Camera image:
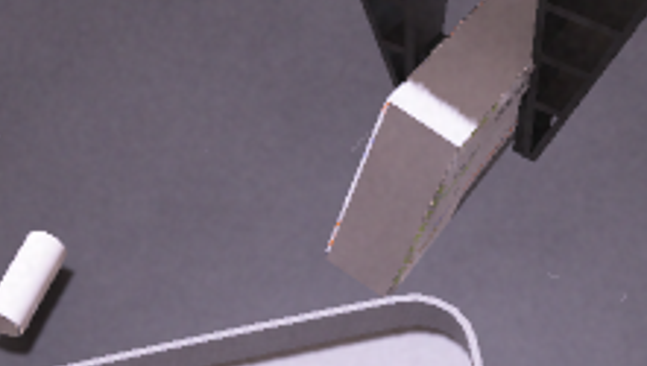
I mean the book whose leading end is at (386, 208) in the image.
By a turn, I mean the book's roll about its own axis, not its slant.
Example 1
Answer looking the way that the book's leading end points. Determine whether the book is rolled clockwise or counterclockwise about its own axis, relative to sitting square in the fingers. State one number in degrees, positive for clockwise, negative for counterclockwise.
-14.9
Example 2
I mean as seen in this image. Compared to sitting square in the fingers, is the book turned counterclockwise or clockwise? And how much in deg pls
14.9° clockwise
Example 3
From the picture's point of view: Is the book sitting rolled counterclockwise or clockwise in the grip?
clockwise
